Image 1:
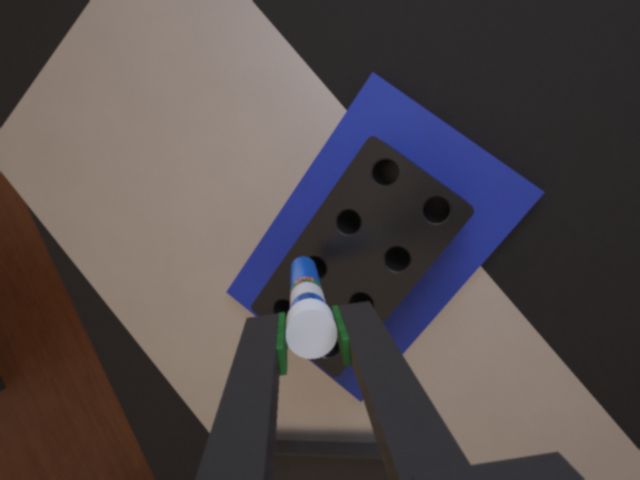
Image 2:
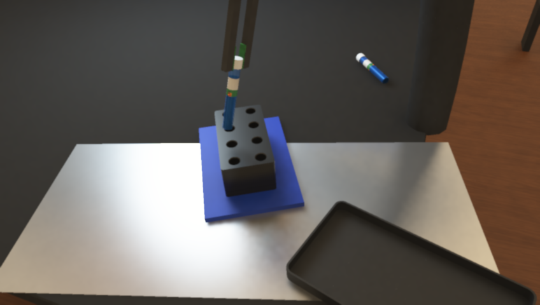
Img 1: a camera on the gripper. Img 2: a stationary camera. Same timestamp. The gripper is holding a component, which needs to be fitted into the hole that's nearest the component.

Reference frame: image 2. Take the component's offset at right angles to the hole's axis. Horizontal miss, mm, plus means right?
-2.9 mm
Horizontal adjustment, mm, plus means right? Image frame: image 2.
2.9 mm
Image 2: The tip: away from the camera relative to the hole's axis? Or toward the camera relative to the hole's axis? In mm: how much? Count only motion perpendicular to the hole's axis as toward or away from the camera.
Away, 5.3 mm
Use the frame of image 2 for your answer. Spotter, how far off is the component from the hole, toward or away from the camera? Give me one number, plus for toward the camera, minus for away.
-5.3 mm
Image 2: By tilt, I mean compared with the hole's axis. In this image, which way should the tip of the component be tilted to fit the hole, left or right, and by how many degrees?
Right, 15 degrees
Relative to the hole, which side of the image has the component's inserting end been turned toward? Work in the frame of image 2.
Left
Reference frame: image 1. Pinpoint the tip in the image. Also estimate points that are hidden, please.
[303, 268]
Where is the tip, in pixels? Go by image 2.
[227, 128]
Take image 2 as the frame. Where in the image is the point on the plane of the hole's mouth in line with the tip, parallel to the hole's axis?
[229, 141]
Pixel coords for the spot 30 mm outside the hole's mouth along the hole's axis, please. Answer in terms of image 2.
[229, 128]
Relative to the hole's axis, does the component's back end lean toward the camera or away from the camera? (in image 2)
Away
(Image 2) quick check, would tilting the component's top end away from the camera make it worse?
yes
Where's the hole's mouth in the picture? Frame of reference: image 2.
[231, 143]
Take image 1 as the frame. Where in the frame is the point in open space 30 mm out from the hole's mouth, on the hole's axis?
[300, 280]
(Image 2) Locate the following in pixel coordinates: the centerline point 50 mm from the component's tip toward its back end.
[231, 95]
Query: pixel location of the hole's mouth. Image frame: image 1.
[314, 268]
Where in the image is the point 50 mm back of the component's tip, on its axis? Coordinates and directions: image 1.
[306, 291]
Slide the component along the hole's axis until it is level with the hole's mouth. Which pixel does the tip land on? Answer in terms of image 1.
[315, 259]
